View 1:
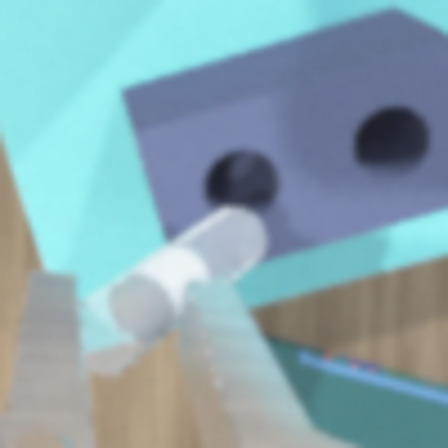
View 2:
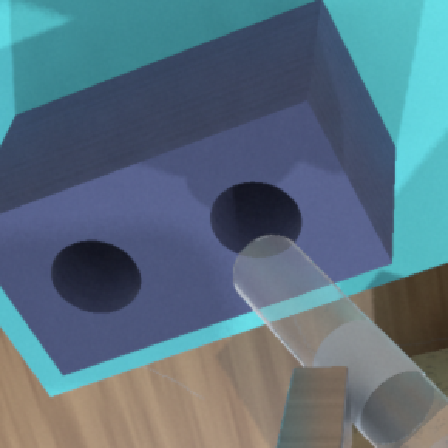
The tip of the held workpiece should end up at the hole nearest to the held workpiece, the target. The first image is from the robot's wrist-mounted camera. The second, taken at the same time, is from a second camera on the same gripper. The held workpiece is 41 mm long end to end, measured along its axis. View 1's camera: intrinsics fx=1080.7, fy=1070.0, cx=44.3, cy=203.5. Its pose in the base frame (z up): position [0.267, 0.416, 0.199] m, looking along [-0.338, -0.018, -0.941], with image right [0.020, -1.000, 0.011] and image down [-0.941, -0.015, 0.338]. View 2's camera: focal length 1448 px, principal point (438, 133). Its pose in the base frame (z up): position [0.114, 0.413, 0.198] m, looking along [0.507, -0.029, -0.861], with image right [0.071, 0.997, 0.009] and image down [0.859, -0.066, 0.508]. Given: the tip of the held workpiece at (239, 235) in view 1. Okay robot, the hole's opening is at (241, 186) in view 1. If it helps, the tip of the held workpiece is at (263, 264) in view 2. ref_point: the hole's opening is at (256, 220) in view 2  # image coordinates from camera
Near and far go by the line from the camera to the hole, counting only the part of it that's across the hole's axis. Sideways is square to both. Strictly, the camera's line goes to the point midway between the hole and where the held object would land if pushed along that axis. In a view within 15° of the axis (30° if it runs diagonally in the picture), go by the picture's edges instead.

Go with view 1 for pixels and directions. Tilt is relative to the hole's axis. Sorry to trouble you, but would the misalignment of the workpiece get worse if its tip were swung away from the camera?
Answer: Yes
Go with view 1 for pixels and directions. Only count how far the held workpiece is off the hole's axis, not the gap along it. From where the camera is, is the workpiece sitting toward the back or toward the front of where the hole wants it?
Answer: back
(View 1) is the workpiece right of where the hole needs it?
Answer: no
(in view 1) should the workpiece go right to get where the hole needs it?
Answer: yes
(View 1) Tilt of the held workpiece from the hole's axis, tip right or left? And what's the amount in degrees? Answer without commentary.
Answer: Right, 27°
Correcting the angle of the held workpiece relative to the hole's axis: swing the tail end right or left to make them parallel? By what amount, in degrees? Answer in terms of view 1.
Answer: Right, 27°
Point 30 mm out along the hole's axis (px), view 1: (285, 262)
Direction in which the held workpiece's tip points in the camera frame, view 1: [0.52, -0.26, 0.81]
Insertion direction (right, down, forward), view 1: [-0.01, -0.34, 0.94]
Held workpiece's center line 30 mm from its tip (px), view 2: (394, 405)
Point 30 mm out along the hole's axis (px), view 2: (228, 374)
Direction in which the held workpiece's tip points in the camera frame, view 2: [-0.54, -0.41, 0.73]
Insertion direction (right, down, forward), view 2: [-0.01, -0.51, 0.86]
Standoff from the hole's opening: 14 mm
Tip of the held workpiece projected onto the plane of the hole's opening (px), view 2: (273, 201)
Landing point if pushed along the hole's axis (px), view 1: (222, 202)
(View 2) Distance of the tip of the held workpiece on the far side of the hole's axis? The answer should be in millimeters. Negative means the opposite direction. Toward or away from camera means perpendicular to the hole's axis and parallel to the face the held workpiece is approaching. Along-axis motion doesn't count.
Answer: -3
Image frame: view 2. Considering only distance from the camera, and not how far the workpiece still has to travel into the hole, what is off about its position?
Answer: It is too close to the camera
